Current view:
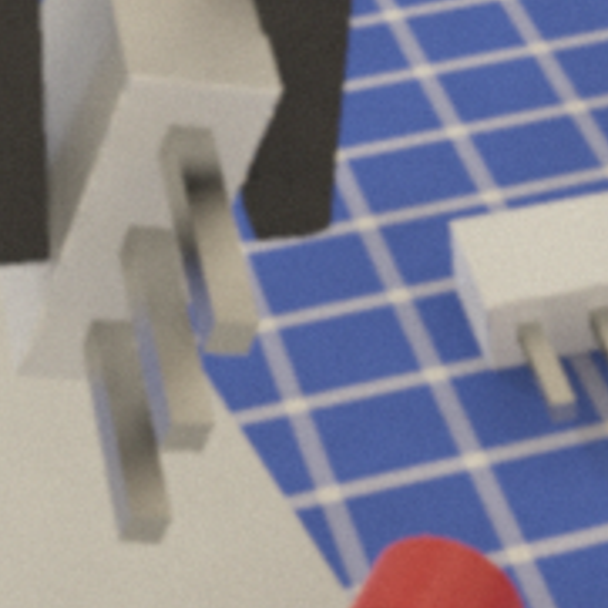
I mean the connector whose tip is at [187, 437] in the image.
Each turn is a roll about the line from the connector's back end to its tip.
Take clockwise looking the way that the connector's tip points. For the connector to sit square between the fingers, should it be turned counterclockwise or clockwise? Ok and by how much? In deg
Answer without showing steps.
Clockwise, 14°
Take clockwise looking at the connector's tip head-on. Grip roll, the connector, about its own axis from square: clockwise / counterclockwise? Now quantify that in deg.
Clockwise, 14°
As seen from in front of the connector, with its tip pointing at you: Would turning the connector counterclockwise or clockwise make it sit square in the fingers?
Counterclockwise
